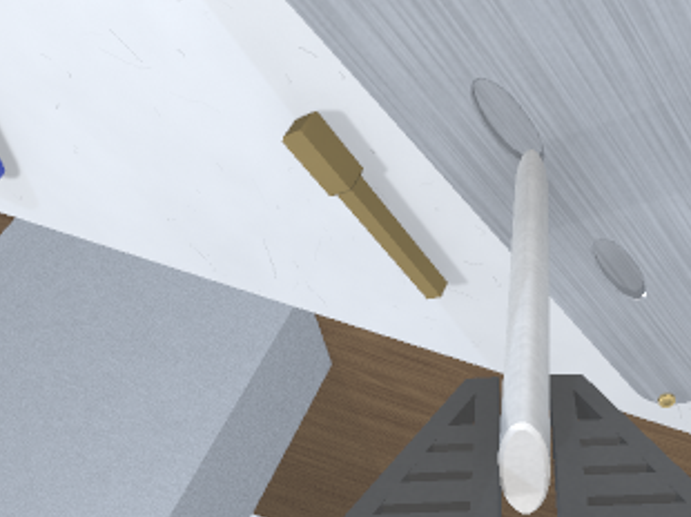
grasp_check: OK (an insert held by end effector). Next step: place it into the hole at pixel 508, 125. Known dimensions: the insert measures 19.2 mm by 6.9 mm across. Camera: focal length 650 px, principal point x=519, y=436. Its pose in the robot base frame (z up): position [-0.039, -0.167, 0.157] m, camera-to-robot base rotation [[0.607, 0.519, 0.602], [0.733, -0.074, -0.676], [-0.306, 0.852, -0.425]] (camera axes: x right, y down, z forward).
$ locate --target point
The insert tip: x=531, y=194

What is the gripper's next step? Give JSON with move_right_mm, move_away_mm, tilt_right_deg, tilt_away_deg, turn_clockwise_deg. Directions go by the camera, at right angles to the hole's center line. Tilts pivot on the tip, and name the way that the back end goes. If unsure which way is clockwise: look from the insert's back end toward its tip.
{"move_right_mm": -4.3, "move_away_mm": -14.0, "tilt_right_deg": 2, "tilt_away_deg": 0, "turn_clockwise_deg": -35}

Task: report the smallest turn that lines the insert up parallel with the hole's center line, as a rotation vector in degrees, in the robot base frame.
[-1, 1, -1]

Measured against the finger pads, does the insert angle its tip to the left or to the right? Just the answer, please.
right

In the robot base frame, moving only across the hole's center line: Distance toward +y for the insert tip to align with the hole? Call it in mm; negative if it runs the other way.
4

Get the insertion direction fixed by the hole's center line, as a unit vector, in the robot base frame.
[0.00, -0.40, -0.92]

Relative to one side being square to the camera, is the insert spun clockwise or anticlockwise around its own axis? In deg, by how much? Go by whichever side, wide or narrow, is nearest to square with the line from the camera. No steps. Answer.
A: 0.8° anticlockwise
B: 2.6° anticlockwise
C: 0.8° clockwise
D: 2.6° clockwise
B

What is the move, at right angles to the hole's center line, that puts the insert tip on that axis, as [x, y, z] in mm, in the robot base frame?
[-13.8, 4.4, -1.9]

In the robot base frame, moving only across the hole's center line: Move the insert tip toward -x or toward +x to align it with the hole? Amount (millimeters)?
-x, 14 mm
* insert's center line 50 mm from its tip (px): x=527, y=354
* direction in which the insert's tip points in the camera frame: [0.03, -0.75, 0.66]
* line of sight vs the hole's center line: 23.3°
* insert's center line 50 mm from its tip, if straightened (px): x=538, y=356
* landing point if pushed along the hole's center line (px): x=531, y=193
